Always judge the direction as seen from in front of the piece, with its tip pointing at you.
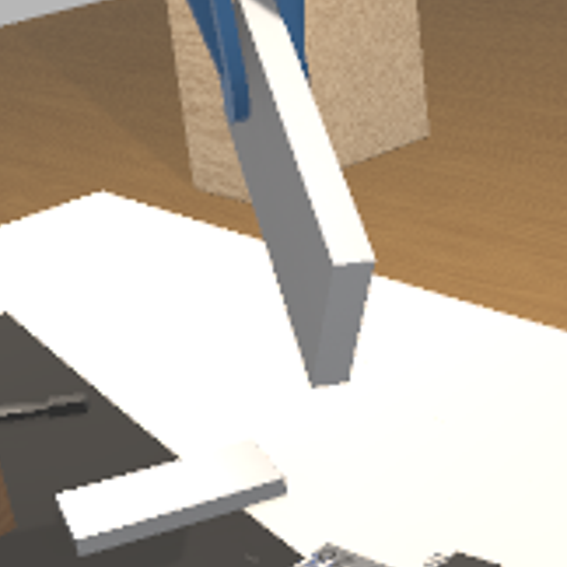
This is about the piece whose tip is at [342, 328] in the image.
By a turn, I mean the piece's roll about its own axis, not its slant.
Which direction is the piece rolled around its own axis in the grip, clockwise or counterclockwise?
clockwise
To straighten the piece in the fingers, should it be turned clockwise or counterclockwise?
counterclockwise
